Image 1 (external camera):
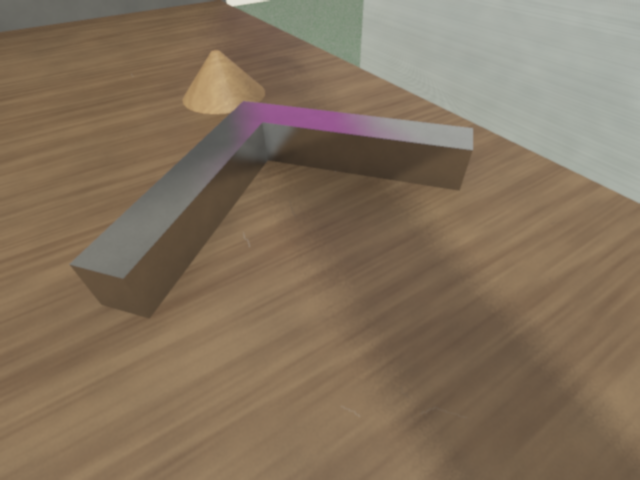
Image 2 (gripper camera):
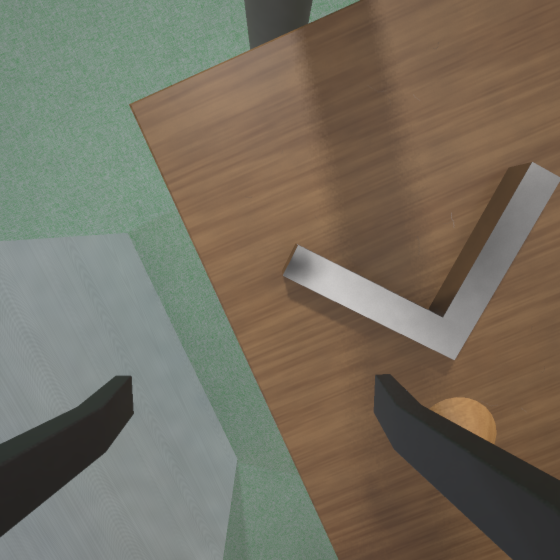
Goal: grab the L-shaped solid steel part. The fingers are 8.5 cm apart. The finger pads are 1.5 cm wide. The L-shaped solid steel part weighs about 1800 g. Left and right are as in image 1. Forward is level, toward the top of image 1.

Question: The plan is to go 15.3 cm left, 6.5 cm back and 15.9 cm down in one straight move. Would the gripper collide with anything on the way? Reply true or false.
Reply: false
